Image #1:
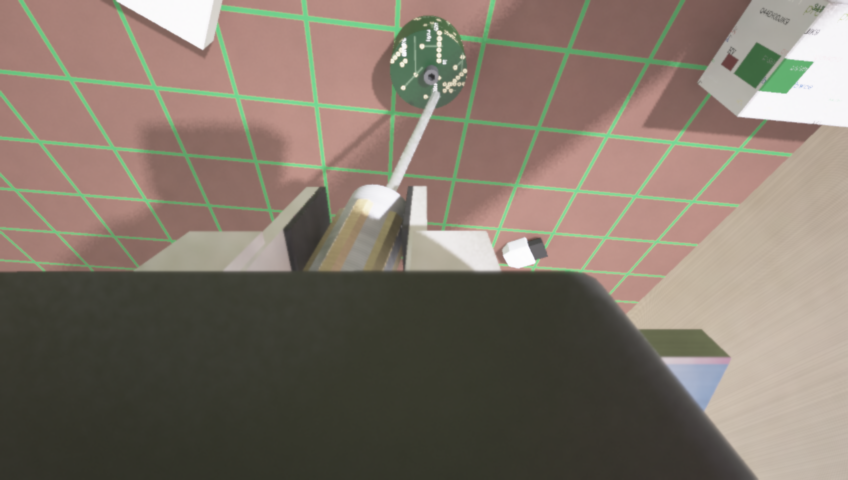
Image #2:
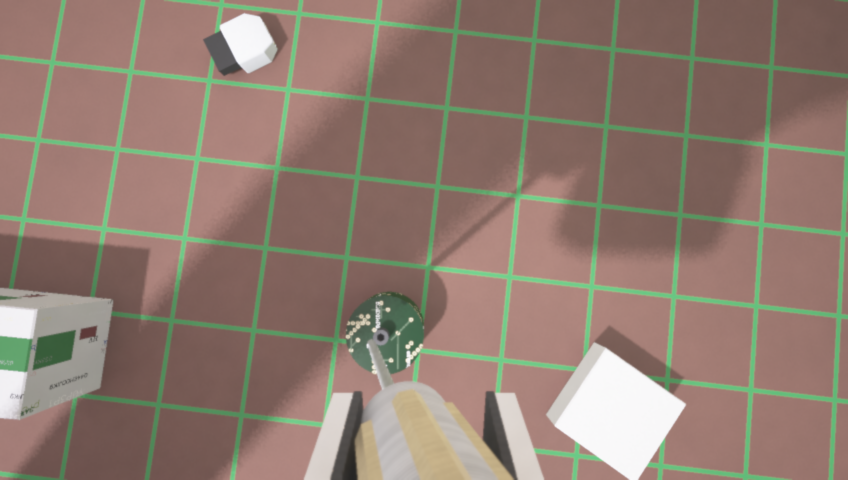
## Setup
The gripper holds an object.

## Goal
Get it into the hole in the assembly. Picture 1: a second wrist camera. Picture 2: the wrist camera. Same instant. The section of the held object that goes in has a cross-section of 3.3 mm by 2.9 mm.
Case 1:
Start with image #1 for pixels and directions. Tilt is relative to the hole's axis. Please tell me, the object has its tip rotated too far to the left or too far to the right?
Too far to the right.
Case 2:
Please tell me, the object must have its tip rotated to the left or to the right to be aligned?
To the left.
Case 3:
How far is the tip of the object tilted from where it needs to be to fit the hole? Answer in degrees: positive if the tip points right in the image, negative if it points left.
+14°
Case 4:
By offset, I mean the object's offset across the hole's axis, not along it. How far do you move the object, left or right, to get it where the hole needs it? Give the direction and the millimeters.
2 mm left
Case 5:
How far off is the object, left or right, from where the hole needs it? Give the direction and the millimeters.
2 mm right
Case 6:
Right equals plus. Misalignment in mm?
2 mm
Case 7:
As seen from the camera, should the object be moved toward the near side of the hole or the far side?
near
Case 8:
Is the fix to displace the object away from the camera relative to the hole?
No
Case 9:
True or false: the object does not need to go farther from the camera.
True
